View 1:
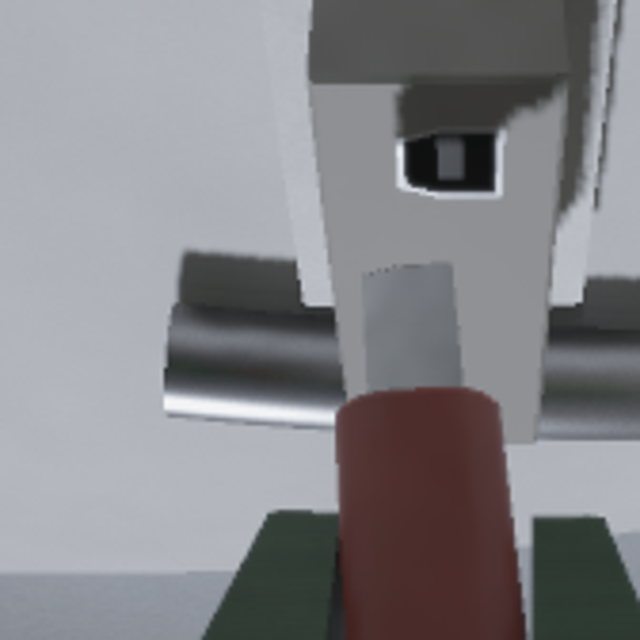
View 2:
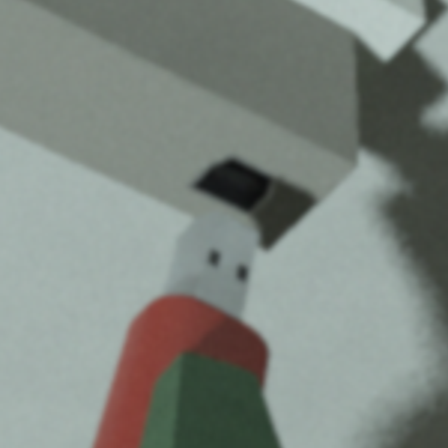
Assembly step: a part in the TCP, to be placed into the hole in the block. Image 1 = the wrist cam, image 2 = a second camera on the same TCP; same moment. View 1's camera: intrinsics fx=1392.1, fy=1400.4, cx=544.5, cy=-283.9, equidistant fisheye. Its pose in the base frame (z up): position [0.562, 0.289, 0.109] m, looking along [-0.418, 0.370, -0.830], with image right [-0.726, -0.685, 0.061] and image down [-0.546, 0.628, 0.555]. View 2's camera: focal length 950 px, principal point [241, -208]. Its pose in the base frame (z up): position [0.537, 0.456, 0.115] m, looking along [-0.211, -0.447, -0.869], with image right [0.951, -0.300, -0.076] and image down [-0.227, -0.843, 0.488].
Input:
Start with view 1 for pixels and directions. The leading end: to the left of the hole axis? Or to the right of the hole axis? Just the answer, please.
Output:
Left

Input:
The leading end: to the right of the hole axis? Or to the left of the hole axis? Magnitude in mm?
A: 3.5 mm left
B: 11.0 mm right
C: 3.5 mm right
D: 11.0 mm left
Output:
A

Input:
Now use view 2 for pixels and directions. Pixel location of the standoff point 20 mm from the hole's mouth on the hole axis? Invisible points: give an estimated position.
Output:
[221, 339]

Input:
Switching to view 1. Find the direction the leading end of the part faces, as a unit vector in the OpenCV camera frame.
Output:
[-0.12, -0.63, 0.77]

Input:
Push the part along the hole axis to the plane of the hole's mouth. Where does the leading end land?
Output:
[409, 184]

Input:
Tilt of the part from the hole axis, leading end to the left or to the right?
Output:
Left

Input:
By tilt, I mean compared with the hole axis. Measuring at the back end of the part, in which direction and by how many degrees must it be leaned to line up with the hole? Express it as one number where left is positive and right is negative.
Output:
+4°

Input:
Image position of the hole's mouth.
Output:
[450, 163]

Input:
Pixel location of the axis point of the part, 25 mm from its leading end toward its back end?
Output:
[432, 578]

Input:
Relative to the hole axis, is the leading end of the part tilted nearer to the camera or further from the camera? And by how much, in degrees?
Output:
Nearer, 5°

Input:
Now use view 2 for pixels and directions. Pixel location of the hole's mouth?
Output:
[236, 183]

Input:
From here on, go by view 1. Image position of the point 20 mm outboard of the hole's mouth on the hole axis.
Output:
[454, 367]

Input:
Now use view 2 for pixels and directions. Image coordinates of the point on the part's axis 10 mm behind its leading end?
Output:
[203, 318]

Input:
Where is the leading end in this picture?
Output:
[223, 235]

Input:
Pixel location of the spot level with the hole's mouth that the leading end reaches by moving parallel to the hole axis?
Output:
[231, 158]

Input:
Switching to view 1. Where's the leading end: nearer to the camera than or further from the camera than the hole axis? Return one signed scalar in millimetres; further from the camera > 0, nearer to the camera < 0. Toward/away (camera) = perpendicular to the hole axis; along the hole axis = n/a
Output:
3.0

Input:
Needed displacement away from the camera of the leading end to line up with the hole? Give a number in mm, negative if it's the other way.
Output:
-3.0

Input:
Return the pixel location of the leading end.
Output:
[408, 286]
